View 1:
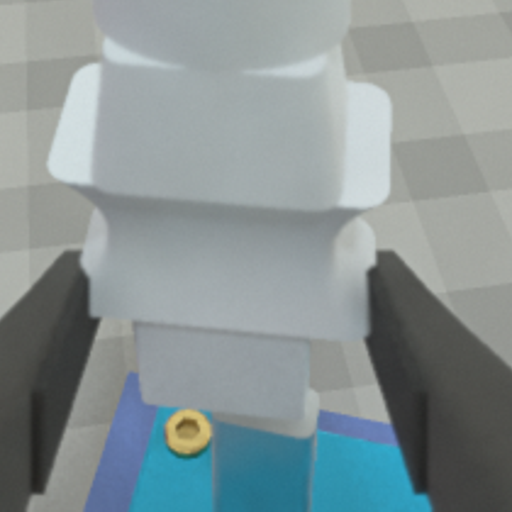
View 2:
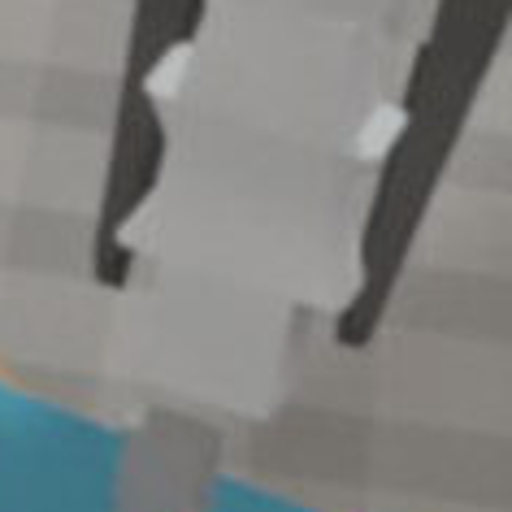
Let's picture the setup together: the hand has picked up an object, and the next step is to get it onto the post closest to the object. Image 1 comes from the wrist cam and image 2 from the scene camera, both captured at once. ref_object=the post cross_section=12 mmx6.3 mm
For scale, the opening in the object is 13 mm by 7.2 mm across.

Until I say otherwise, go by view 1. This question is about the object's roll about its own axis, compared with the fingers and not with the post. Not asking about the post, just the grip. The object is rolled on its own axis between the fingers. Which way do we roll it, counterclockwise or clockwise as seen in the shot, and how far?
Counterclockwise, 7°
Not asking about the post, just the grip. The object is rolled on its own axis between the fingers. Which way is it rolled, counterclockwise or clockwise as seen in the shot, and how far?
Clockwise, 7°
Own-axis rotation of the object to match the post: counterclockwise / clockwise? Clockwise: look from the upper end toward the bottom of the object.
Clockwise
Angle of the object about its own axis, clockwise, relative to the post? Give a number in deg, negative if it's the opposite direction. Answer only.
-6
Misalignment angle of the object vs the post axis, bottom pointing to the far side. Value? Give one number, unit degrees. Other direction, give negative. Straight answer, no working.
4
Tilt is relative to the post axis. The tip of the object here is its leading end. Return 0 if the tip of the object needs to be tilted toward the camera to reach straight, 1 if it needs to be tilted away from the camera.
0
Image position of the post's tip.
(265, 404)
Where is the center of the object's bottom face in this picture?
(229, 361)
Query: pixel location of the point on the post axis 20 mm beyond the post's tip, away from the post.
(269, 293)
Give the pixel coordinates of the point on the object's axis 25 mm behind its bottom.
(225, 223)
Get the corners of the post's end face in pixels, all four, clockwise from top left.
(220, 370), (321, 390), (313, 440), (207, 419)
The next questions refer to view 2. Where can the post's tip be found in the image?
(174, 426)
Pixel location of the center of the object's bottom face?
(216, 380)
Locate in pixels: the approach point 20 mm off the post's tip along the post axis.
(197, 294)
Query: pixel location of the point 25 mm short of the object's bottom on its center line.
(254, 202)
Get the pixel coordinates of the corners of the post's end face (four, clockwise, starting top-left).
(142, 396), (228, 431), (206, 456), (120, 421)
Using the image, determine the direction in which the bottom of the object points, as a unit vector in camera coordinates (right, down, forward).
[-0.11, 0.73, 0.67]
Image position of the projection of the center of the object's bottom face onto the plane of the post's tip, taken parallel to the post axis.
(206, 434)
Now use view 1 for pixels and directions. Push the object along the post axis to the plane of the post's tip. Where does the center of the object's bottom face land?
(229, 405)
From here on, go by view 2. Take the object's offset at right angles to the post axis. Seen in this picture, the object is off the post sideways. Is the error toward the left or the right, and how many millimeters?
Toward the right, 4.1 mm
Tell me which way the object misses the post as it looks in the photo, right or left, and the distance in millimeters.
Right, 4.1 millimeters
